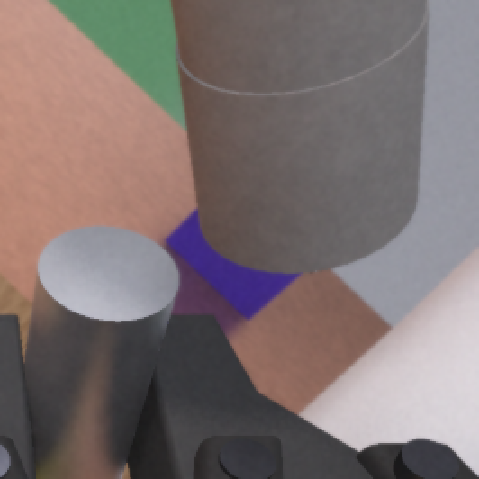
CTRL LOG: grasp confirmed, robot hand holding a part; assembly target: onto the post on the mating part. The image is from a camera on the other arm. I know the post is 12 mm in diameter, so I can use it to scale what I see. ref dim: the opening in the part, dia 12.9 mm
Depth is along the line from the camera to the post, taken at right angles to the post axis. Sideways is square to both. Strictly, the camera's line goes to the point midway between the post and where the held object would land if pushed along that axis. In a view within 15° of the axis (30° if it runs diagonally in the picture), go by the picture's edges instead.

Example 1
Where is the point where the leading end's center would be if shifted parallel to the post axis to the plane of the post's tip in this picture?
[285, 253]

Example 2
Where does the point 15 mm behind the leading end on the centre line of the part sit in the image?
[297, 41]

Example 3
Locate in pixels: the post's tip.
[108, 271]

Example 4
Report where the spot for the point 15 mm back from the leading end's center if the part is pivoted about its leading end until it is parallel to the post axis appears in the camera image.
[371, 35]

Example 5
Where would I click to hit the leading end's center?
[304, 206]

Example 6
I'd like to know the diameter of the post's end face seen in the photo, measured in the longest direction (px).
142 px

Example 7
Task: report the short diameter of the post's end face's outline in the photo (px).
93 px

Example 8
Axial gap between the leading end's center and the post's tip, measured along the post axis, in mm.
5.1 mm

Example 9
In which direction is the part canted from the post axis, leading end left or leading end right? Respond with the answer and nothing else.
Right

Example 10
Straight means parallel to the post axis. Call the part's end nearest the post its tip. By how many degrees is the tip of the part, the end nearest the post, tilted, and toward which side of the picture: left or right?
18° to the right

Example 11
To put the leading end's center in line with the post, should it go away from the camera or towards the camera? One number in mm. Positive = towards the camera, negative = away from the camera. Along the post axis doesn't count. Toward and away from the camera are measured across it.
7.9

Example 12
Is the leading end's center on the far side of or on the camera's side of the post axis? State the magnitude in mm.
Far side, 7.9 mm

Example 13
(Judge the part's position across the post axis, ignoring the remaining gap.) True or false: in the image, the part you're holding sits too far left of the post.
False

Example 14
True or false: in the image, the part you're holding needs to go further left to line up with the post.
True

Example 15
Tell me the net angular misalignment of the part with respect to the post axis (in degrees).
19°
